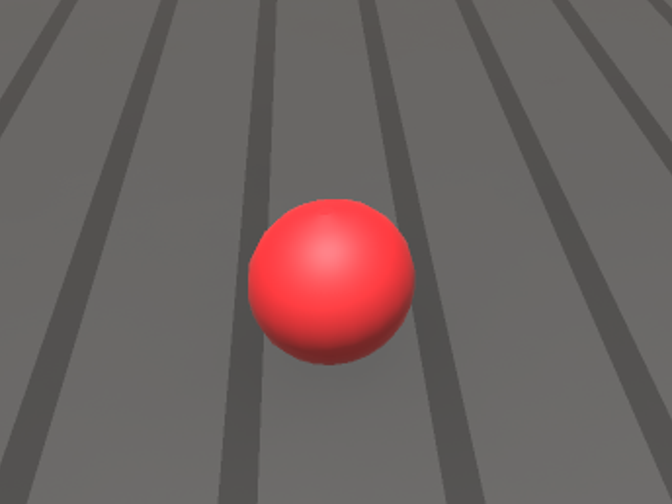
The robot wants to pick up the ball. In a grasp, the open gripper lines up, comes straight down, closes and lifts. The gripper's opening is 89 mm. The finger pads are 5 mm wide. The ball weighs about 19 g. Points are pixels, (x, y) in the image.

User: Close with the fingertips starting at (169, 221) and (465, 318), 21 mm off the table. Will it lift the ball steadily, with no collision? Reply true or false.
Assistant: true
